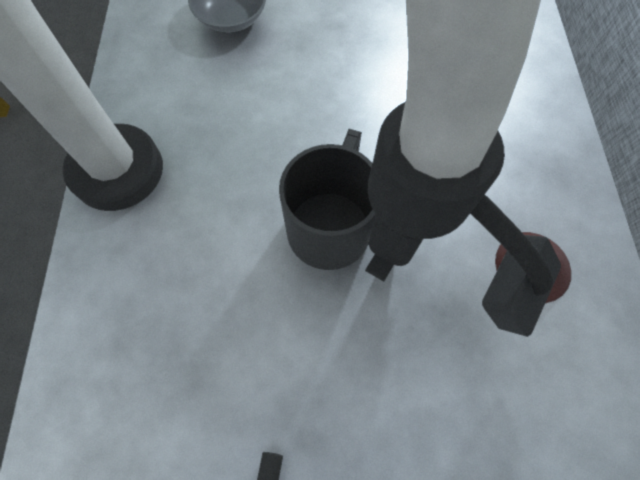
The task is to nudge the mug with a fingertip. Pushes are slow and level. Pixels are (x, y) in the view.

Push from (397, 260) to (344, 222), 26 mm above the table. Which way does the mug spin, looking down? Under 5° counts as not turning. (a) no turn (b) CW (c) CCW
a
